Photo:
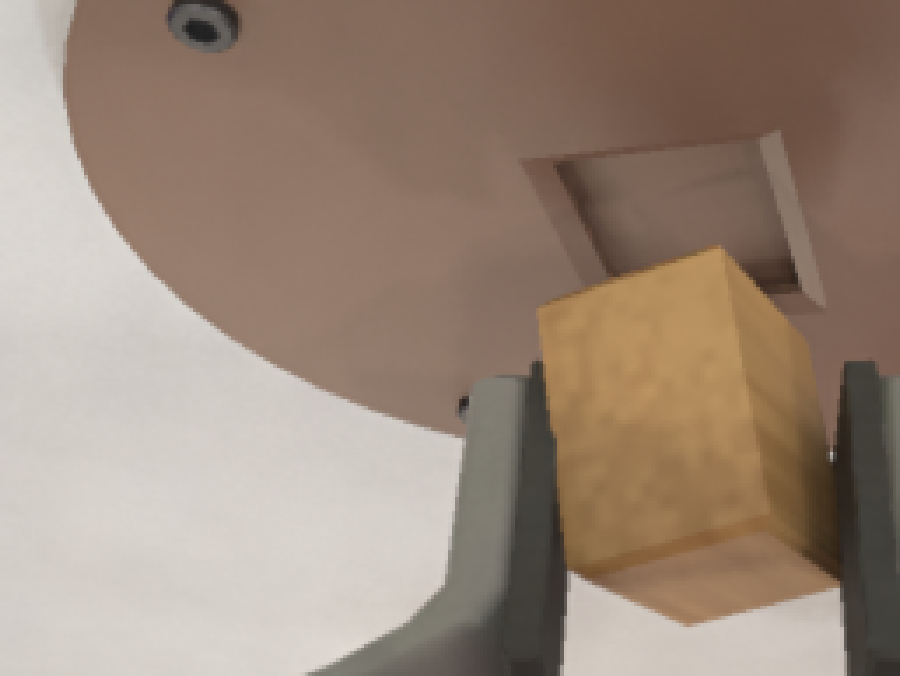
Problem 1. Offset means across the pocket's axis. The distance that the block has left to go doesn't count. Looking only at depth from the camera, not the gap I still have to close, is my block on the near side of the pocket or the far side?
It's on the near side.
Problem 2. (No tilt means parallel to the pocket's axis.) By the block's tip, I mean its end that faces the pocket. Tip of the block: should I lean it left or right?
Right.
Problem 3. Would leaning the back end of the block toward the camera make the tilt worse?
No
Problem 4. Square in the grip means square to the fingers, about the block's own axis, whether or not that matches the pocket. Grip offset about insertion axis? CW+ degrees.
-22.1°
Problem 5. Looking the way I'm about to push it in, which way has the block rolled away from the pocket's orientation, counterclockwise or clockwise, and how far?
Counterclockwise, 10.0°.
